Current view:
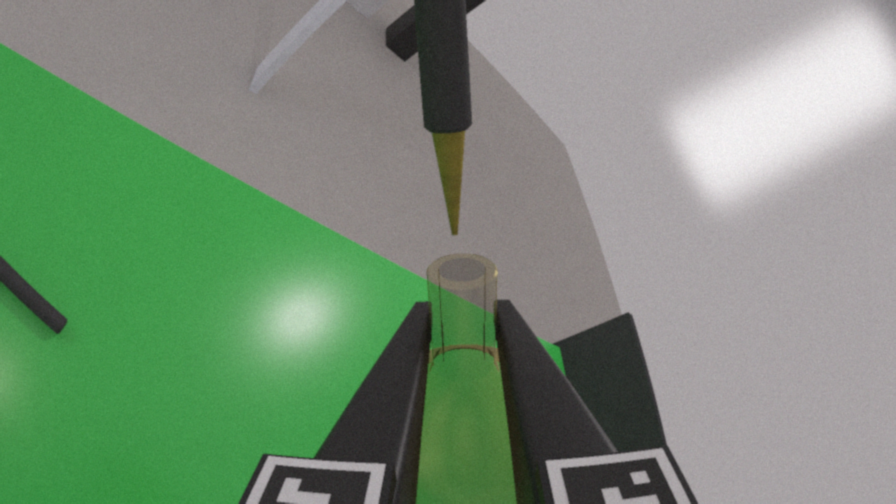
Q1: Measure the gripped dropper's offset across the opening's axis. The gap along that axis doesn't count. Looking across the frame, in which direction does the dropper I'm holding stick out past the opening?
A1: To the left.
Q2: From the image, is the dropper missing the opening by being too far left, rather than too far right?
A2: Yes
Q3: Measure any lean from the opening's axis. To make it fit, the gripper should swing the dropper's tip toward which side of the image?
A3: Left
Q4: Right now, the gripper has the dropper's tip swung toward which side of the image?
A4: Right
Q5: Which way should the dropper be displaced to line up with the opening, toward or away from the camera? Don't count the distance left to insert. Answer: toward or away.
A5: toward
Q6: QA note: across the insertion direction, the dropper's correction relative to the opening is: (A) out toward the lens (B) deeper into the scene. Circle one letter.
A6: A
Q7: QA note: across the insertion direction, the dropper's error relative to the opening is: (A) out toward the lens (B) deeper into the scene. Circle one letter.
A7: B
